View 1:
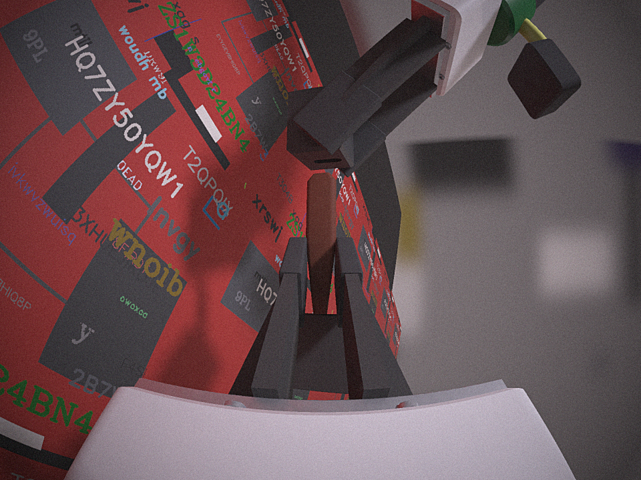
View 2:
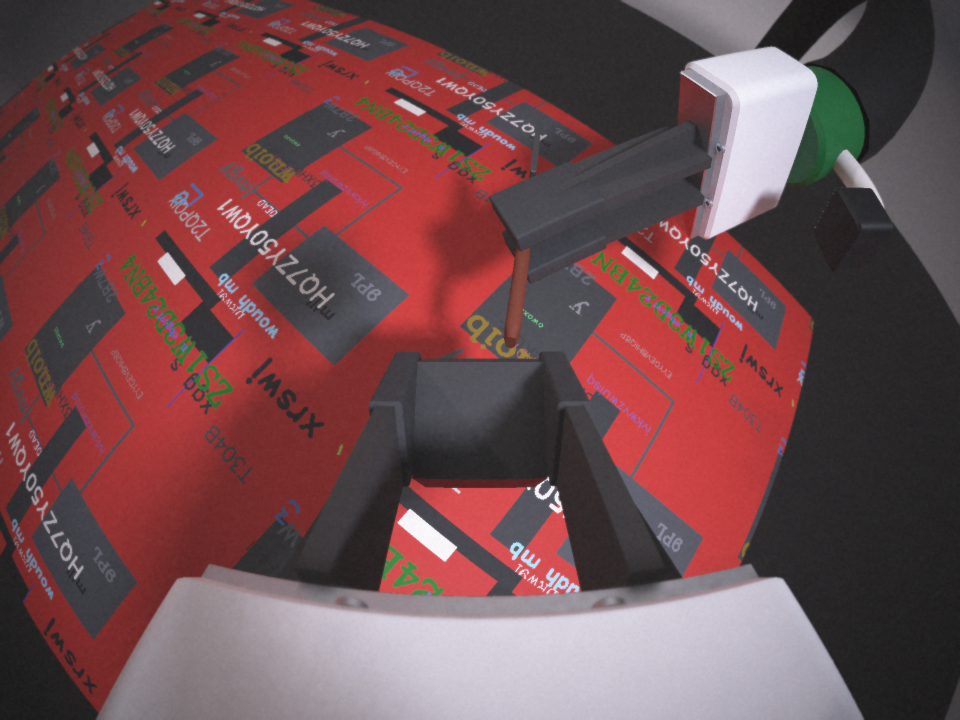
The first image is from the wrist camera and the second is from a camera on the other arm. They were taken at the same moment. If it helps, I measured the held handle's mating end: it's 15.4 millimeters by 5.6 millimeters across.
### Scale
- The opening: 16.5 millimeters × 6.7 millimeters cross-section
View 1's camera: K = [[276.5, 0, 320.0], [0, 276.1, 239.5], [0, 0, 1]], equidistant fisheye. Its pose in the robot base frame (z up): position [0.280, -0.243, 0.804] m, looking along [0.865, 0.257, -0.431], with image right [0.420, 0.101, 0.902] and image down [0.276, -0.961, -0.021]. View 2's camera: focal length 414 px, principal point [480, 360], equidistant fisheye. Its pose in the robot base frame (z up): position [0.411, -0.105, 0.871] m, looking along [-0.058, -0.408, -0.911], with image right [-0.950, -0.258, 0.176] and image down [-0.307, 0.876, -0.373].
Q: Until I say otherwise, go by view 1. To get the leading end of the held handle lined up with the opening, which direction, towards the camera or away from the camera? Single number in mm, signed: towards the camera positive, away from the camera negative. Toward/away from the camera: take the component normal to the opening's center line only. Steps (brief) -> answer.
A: View 1: leading end at [321, 174], opening at [327, 160]
View 2: leading end at [510, 342], opening at [478, 370]
Let g be the gap along the axis, d the offset away from view 1's camera, and s the offset to the right in view 1
s ≈ -3.4 mm
In view 1 it looks 7.0 mm out along the axis: 0.95 g + 0.3 d = 7.0
In view 2 it looks 11.4 mm across the axis (right is positive): -0.97 d - 0.25 s = 11.4
Solving: g = 10.8 mm, d = -10.9 mm
Final answer: -10.9
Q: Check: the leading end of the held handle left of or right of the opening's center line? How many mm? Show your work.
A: Leading end at [321, 174], opening at [327, 160]
Gap along the axis ≈ 10.8 mm
Pushed straight in, it lands at [321, 154]
Its miss has a component of 6.2 px left
Scale that way ≈ 1.81 px/mm
Offset = 6.2 / 1.81 = 3.4 mm
Final answer: Left, 3.4 mm
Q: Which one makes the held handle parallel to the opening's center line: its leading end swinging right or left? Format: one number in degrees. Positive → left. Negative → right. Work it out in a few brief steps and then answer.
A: Leading end at [321, 174]
50 mm back along its center line: [320, 269]
If it were straight, that would be at [322, 269]
The difference has a component of 1.6 px left
At about 2.0 px/mm, that's 1.6 / 2.0 = 0.8 mm
Its back end leans asin(0.8 / 50) = 1° that way, so its leading end points right
Final answer: 1
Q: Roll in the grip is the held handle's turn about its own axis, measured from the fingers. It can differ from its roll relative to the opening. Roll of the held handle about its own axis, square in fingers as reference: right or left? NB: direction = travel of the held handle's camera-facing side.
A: Left
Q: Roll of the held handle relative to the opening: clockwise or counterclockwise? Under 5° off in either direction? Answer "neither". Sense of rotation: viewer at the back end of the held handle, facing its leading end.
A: neither
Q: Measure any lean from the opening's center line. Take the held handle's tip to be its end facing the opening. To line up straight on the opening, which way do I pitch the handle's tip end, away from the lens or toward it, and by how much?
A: Toward the lens, 9°
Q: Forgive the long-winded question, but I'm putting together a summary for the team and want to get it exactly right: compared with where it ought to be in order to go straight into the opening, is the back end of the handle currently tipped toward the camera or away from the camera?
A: Toward
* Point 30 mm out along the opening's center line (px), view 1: [328, 212]
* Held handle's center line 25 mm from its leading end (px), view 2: [518, 282]
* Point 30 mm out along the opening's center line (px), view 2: [478, 294]
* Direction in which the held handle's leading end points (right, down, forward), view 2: [-0.16, 0.92, -0.36]
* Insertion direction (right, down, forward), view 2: [0.00, 0.92, -0.38]
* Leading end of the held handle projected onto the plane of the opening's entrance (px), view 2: [511, 371]
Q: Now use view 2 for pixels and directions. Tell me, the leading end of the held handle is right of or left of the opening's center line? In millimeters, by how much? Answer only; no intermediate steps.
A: Right, 11.4 mm
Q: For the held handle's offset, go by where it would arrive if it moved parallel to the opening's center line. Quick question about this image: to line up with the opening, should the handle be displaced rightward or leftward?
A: It should be displaced leftward.
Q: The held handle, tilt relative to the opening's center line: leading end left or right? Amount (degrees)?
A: Left, 9°
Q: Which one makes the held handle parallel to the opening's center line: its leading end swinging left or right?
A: Right
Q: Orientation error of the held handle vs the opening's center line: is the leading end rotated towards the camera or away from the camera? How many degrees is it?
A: Away, 1°
